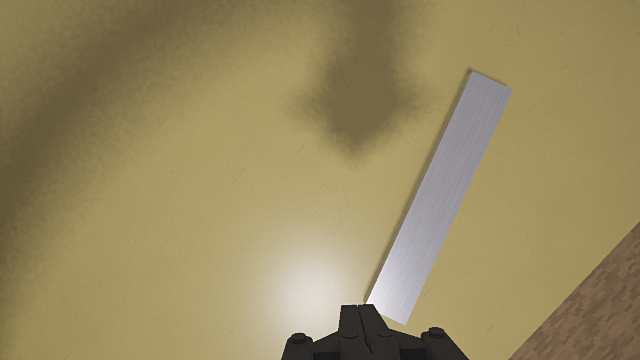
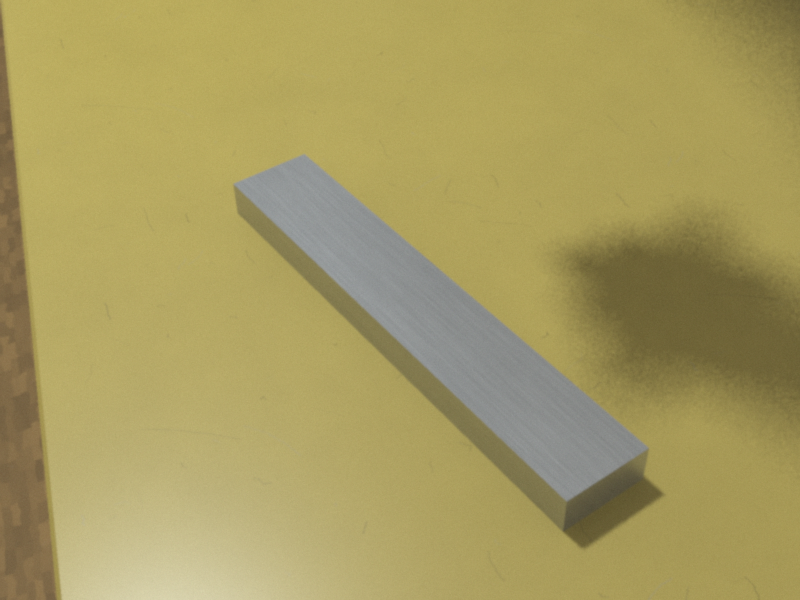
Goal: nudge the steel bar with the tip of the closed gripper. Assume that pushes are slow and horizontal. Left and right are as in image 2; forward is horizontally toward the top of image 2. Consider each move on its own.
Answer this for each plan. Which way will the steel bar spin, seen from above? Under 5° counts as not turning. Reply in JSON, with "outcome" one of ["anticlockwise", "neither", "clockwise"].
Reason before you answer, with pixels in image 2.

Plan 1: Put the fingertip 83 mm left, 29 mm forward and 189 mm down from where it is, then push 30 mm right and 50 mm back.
Center of mass: (413, 313)
Path: (261, 151) to (312, 210)
Looking along the push, its line passes 1 mm right of the center of mass.
That leaves almost no lever to turn it.
Answer: {"outcome": "neither"}

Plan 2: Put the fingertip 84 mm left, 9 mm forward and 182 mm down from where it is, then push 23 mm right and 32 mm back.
Center of mass: (413, 313)
Path: (253, 163) to (295, 201)
The line of the push goes through the center of mass.
That leaves almost no lever to turn it.
Answer: {"outcome": "neither"}

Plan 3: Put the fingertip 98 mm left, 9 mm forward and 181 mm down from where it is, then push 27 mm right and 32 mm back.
Center of mass: (413, 313)
Path: (226, 161) to (276, 200)
The line of the push goes through the center of mass.
That leaves almost no lever to turn it.
Answer: {"outcome": "neither"}
